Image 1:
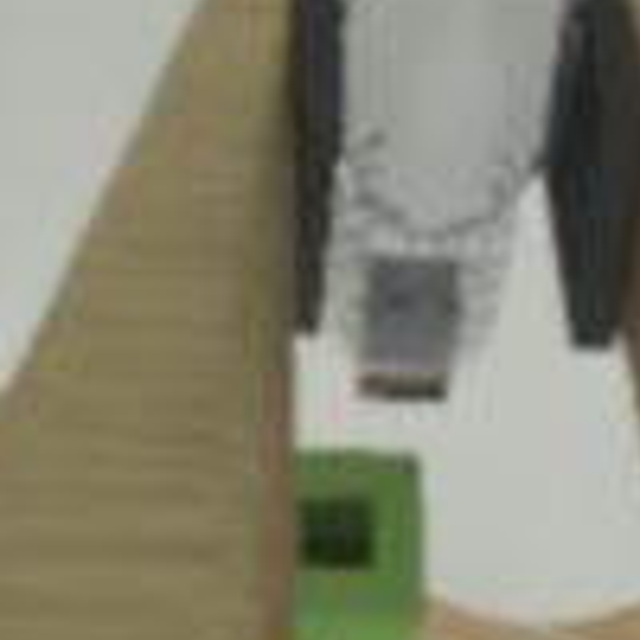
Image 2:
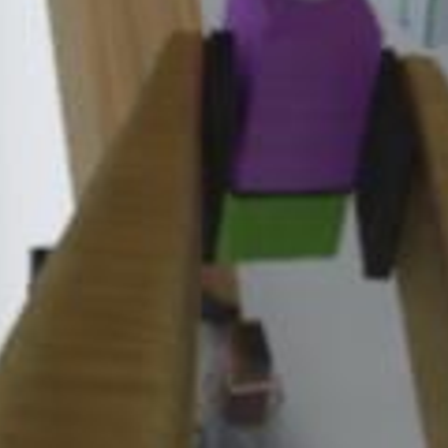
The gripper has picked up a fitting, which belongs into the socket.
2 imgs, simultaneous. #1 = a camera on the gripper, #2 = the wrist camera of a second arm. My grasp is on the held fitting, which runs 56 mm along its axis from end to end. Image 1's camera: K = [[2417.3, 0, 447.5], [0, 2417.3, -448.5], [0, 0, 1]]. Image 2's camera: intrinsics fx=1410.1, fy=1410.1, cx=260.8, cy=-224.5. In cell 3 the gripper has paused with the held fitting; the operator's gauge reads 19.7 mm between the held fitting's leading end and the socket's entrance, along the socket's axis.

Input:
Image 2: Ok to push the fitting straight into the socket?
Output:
No. Swing the fitting's rear end 3.3° left, pivoting on its tip. Move the fitting 0.6 mm left and 3.4 mm closer to the camera. Then guide it straight in.
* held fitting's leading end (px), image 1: (400, 373)
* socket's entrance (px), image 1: (326, 531)
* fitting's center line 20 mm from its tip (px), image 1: (431, 192)
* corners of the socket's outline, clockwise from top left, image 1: (280, 493), (373, 497), (372, 569), (277, 565)
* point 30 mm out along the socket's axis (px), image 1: (368, 317)
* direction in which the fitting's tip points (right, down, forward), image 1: [-0.10, 0.74, 0.66]
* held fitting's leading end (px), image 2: (248, 338)
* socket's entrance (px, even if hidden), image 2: (265, 215)
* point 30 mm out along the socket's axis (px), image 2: (225, 432)
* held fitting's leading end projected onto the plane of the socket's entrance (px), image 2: (275, 195)
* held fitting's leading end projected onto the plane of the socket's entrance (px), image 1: (370, 507)
